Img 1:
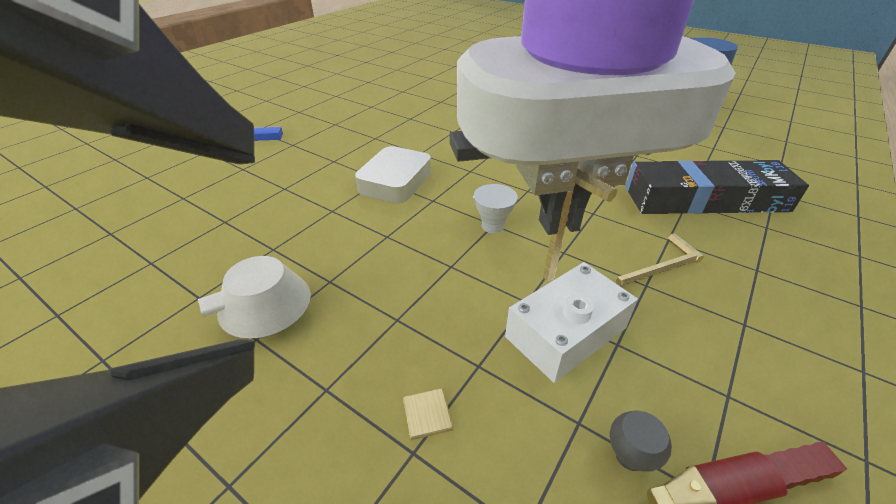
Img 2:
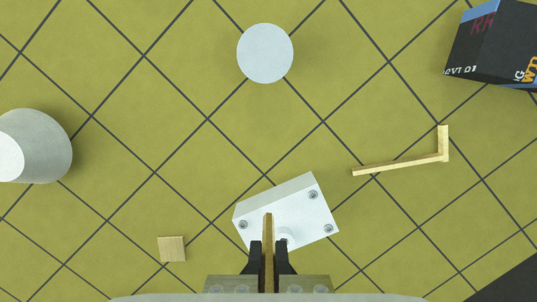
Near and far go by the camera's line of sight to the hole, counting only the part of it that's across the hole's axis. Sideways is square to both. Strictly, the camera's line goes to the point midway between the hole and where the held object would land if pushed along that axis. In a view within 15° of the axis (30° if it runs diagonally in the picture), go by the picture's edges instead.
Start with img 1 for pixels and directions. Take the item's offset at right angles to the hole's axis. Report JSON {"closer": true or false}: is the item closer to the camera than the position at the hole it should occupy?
{"closer": false}

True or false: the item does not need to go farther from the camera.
True

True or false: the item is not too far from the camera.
False

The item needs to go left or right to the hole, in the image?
Right

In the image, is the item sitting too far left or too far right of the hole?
Left

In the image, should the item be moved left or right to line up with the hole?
Right
